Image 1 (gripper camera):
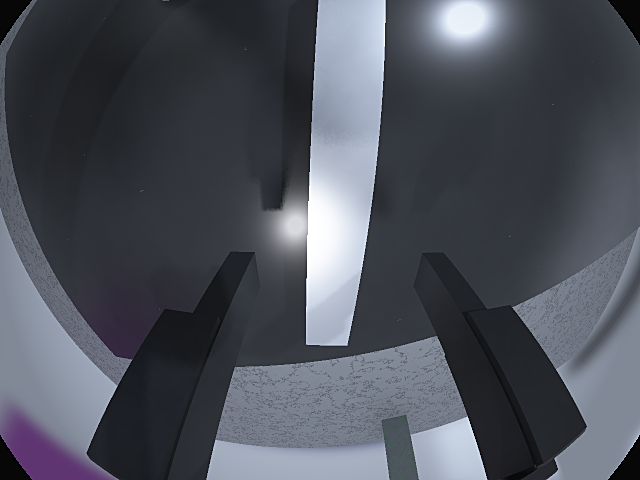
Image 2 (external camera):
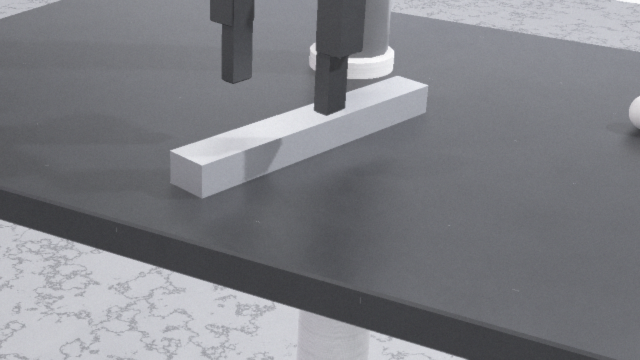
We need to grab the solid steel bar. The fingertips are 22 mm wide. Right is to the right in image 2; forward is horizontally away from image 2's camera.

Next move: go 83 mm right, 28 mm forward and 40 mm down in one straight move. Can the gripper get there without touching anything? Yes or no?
No
